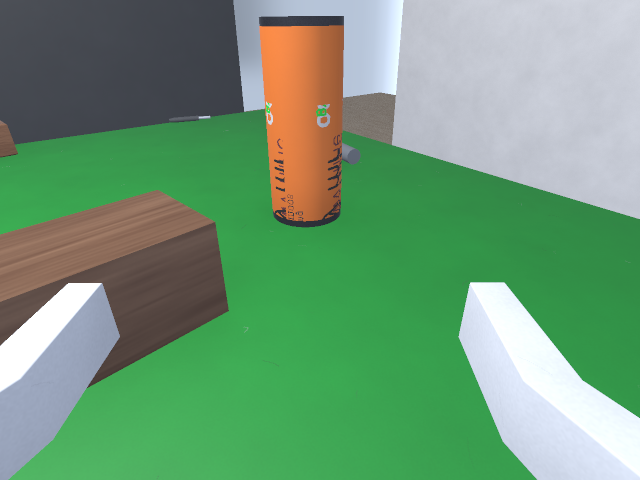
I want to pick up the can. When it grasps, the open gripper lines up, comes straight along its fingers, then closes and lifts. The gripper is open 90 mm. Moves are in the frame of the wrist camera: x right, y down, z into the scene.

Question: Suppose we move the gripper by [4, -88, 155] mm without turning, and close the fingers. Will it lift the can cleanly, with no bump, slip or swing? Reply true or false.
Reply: false

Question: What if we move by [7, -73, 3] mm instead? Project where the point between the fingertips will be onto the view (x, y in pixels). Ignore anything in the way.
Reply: [315, 33]

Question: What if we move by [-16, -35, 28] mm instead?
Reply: [243, 188]
